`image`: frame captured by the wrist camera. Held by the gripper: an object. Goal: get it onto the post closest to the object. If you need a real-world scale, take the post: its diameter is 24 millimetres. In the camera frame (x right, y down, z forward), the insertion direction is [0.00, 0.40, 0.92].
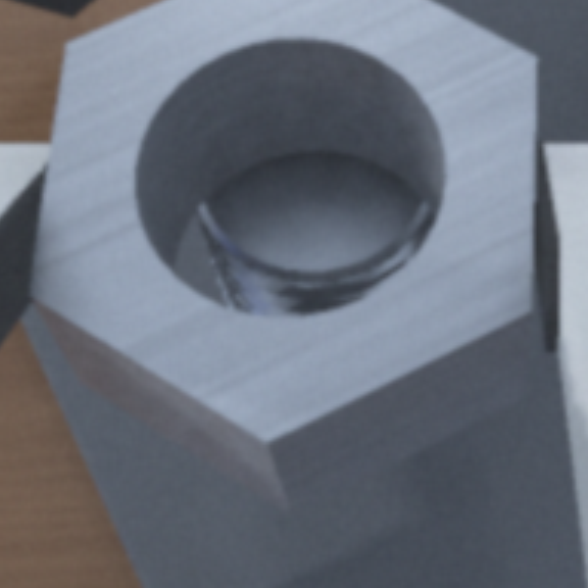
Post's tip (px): (314, 161)
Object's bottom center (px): (311, 273)
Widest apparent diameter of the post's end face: 235 px
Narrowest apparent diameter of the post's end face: 210 px
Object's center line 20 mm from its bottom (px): (290, 174)
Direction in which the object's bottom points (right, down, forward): [0.00, 0.43, 0.90]
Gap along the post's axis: 1.3 mm
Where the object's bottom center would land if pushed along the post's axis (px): (312, 278)

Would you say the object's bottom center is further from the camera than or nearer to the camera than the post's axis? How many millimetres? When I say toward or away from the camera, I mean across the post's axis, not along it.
Nearer, 11.4 mm

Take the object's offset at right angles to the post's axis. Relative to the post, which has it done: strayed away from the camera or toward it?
toward

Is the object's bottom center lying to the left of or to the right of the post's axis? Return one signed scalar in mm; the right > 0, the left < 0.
-2.3

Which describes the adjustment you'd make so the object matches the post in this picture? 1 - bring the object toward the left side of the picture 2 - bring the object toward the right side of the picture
2
